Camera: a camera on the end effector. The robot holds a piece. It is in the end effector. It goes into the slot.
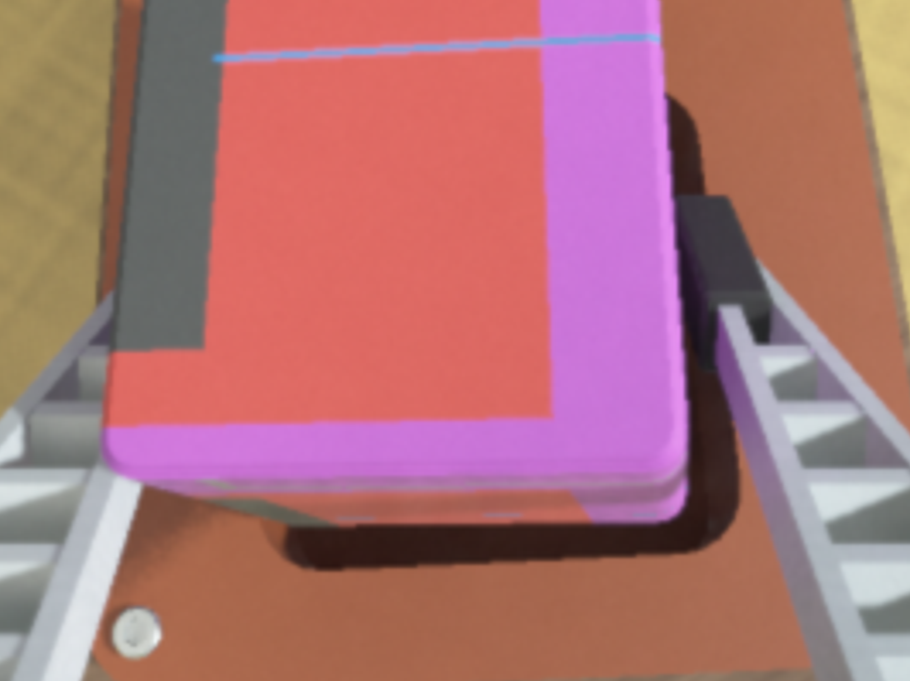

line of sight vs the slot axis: 12 deg
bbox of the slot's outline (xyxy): [256, 82, 749, 574]
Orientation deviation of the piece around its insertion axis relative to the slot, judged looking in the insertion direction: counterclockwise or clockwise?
clockwise
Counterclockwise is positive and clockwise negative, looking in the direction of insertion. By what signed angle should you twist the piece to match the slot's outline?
+2°
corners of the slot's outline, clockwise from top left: x=264, y=105, x=693, y=82, x=749, y=551, x=256, y=574
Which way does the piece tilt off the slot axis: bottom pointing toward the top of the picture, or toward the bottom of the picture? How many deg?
1 deg up
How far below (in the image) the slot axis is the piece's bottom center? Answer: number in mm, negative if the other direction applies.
0.6
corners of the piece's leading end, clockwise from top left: x=294, y=132, x=652, y=116, x=678, y=511, x=276, y=516
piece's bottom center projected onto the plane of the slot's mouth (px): x=473, y=318
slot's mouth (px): x=489, y=312
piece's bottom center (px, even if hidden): x=472, y=308
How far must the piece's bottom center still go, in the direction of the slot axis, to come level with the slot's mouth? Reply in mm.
Can't tell exactly from nearly end-on: roughly 2 to 19 mm. A side view would help.
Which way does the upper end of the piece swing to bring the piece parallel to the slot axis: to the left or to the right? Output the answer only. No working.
right
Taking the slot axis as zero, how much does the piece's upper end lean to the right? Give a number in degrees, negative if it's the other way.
-5
